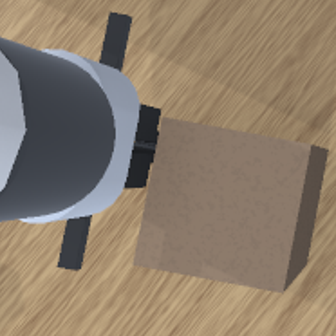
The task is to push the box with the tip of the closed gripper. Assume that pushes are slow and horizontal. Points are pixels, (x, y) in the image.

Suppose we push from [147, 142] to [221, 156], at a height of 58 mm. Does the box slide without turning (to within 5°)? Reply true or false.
false
